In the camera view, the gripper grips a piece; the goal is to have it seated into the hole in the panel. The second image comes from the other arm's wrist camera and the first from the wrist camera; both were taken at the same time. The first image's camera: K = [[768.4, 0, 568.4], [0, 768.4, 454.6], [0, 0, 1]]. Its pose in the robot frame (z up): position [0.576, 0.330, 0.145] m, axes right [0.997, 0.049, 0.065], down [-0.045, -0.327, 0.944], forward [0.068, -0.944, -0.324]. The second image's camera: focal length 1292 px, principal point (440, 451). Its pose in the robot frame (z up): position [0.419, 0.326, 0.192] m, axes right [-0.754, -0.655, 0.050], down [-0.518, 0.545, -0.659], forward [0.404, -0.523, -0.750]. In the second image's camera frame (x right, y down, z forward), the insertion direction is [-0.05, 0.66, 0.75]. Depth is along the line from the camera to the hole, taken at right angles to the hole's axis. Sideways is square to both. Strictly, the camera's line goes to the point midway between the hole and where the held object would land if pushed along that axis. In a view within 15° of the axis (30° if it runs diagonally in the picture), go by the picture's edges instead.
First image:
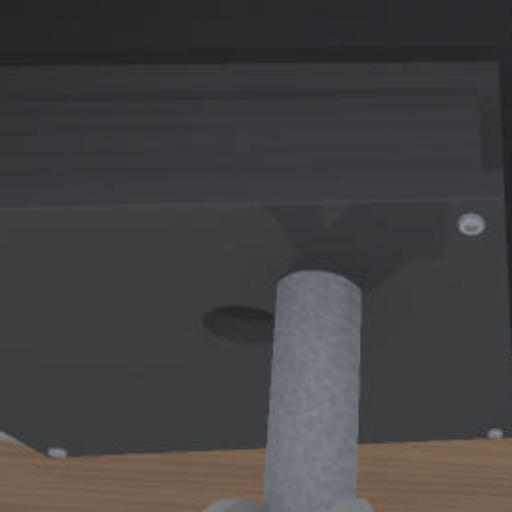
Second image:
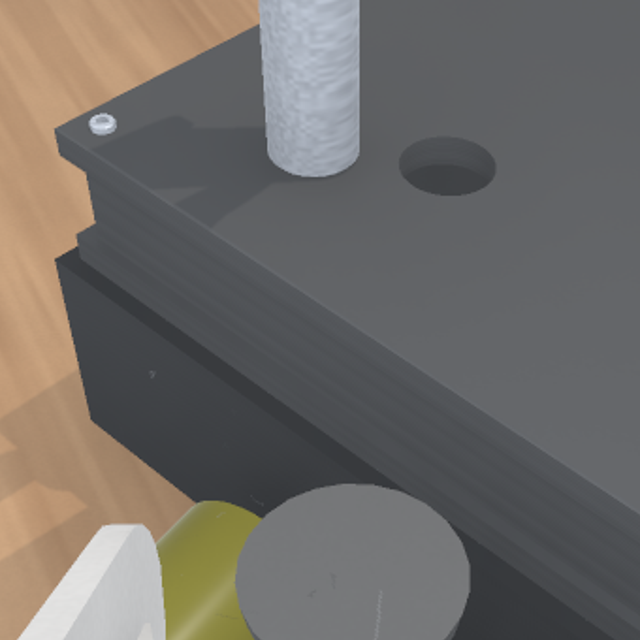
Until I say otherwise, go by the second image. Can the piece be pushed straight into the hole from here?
No. Move the piece 21.2 mm right and 2.3 mm to the near side. Then push it straight in.
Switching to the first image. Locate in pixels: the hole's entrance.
(246, 326)
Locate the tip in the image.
(320, 289)
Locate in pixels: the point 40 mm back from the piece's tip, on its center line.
(310, 503)
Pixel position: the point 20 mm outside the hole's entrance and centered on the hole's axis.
(238, 421)
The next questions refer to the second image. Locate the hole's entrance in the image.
(447, 165)
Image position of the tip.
(313, 152)
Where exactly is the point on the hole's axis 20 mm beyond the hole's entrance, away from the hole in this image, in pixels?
(454, 52)
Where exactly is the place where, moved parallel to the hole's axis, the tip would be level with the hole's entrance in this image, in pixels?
(313, 152)
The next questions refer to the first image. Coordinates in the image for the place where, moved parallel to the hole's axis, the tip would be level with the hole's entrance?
(320, 289)
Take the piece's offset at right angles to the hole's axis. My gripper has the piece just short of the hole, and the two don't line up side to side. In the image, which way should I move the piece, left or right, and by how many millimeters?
Left, 12.5 mm
